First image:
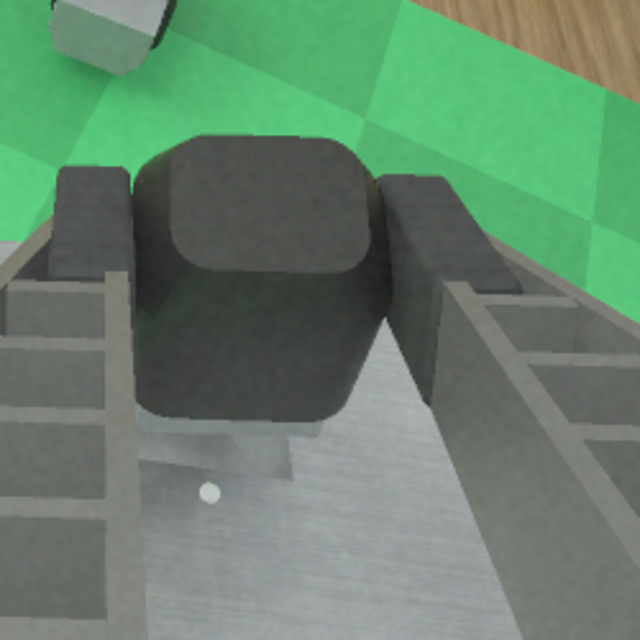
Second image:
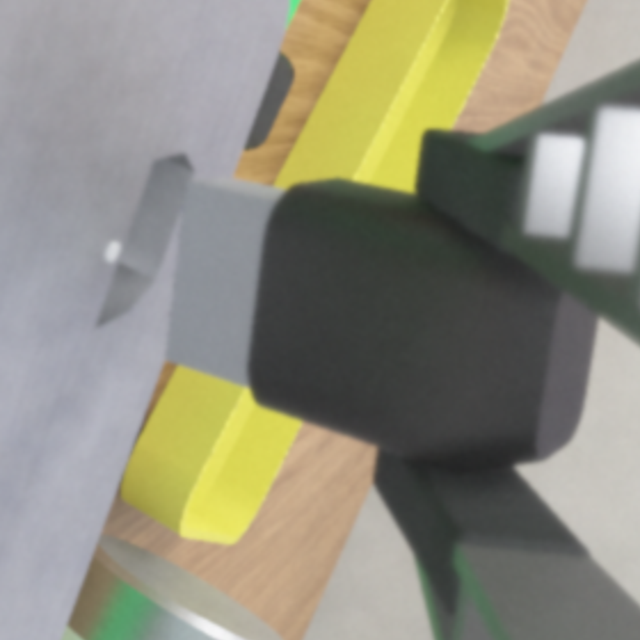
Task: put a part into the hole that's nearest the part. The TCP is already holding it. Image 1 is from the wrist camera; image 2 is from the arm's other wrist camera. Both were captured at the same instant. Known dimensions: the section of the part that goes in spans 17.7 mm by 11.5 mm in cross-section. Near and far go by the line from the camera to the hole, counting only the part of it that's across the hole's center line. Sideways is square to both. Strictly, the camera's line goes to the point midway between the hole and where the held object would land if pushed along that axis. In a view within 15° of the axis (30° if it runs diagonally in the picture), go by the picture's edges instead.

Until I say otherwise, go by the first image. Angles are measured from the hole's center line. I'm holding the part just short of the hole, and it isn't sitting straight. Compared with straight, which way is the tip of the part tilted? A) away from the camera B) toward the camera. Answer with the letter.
A
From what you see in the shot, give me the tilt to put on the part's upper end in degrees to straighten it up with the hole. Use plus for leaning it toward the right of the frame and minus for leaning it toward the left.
7.0°
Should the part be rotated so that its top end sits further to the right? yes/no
yes
